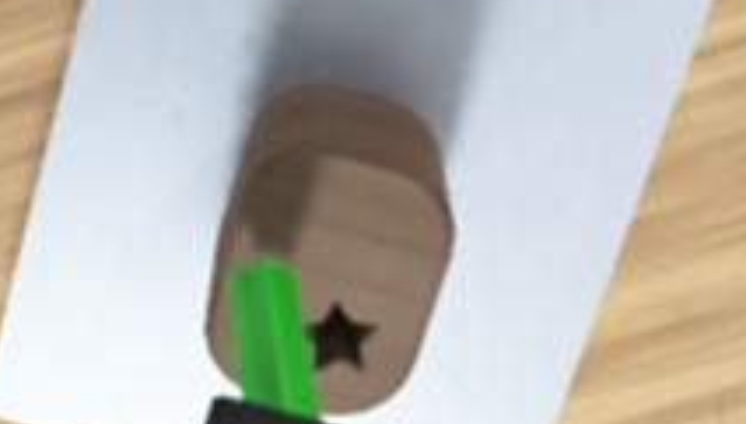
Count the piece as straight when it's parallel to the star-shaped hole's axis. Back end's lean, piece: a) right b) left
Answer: a
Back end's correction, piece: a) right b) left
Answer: b
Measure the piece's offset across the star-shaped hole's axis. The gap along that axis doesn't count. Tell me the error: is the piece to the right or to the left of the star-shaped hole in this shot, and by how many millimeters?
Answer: To the left, 9.1 millimeters
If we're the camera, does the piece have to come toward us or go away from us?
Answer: away from us
